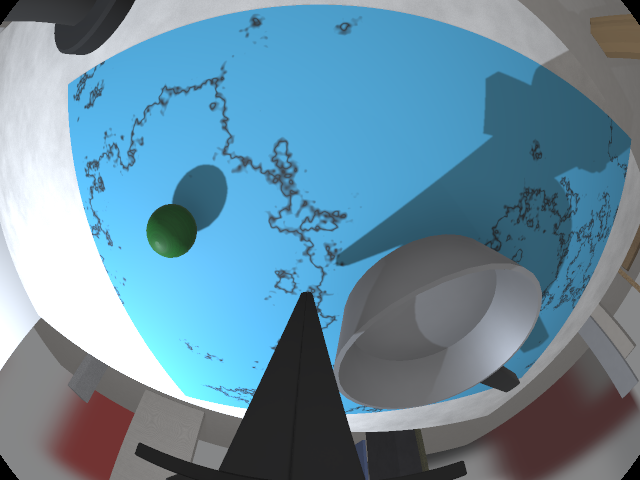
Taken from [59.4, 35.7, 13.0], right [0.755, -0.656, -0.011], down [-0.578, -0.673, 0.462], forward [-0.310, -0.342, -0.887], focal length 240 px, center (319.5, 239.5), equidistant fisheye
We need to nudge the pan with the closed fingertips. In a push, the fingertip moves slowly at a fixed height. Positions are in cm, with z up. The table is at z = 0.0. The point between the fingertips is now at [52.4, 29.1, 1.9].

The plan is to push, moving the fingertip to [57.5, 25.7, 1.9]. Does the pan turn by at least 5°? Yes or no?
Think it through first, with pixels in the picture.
The push goes from [307, 295] to [406, 284].
In the picture, it goes mostly right.
The center of mass is at [438, 329].
The push's line passes above the center of mass.
Pushing right, above the center of mass, turns it clockwise.
Answer: Yes

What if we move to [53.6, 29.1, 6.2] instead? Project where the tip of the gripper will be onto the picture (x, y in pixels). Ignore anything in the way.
[321, 343]

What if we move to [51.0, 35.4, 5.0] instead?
[188, 269]

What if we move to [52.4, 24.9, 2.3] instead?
[349, 334]
